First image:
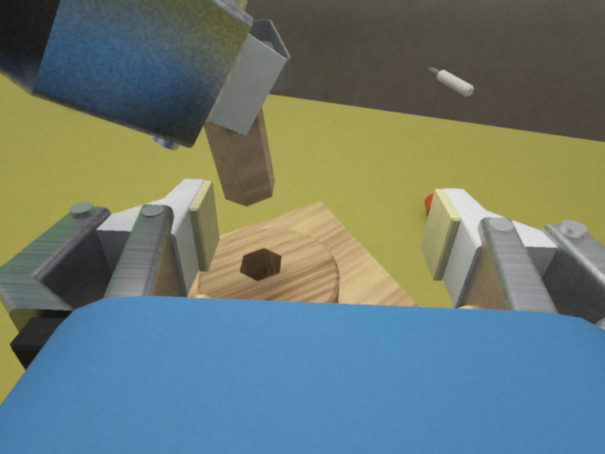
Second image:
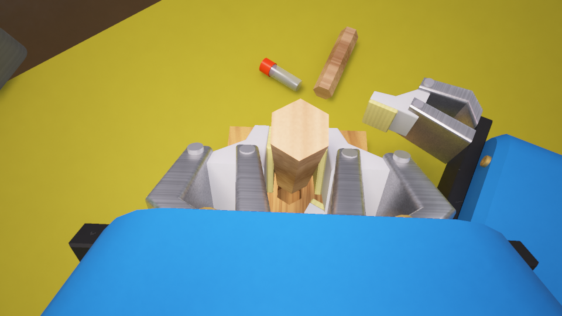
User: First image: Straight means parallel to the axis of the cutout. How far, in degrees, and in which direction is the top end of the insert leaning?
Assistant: 4° to the left
